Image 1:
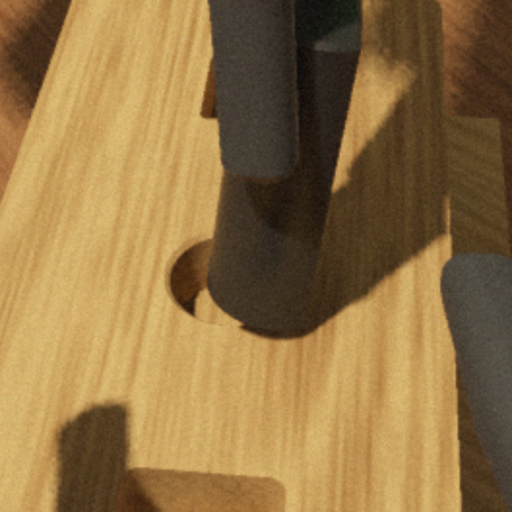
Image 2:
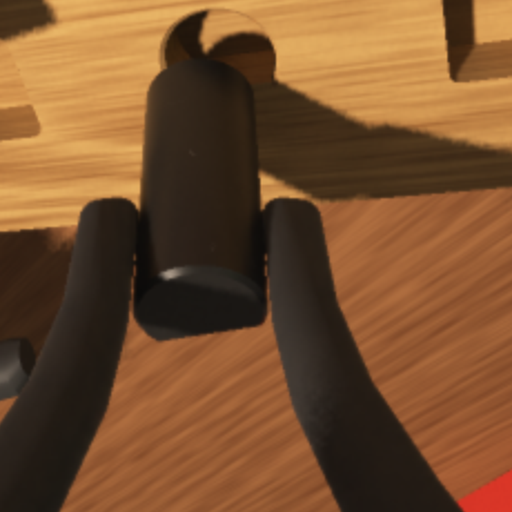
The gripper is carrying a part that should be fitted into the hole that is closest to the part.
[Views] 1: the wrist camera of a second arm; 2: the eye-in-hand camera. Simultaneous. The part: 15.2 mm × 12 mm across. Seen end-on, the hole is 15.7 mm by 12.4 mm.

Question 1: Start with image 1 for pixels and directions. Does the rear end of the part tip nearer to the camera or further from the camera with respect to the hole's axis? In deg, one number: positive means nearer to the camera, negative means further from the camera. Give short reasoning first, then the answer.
If it were straight, the part would be seen about 44° from end-on
It's seen about 51° from end-on
Its rear end leans 51 - 44 = 7° further from the camera, so its tip points nearer to the camera
Answer: -7

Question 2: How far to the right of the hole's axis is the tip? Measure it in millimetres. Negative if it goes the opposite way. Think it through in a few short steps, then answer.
Tip at (269, 291), hole at (232, 274)
Gap along the axis ≈ 1.3 mm
Pushed straight in, it lands at (269, 299)
Its miss has a component of 36.2 px to the right
Scale that way ≈ 8.23 px/mm
Offset = 36.2 / 8.23 = 4.4 mm
Answer: +4.4

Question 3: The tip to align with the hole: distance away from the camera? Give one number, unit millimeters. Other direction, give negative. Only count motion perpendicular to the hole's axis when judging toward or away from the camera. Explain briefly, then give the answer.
Image 1: tip at (269, 291), hole at (232, 274)
Image 2: tip at (200, 99), hole at (219, 62)
Let g be the gap along the axis, d the offset away from image 1's camera, and s the offset to the right in image 1
s ≈ 4.4 mm
In image 1 it looks -2.1 mm out along the axis: 0.7 g + 0.71 d - 0.01 s = -2.1
In image 2 it looks 5.6 mm out along the axis: 0.54 g - 0.43 d + 0.73 s = 5.6
Solving: g = 1.2 mm, d = -4.1 mm
Answer: +4.1
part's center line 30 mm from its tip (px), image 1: (308, 75)
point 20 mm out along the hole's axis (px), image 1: (230, 149)
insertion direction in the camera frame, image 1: [0.02, 0.75, 0.67]
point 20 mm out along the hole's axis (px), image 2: (197, 148)
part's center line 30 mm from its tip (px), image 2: (200, 261)
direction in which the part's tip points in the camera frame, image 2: [0.00, -0.68, 0.74]
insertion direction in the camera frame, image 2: [0.15, -0.60, 0.79]
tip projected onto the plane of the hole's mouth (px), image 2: (201, 94)
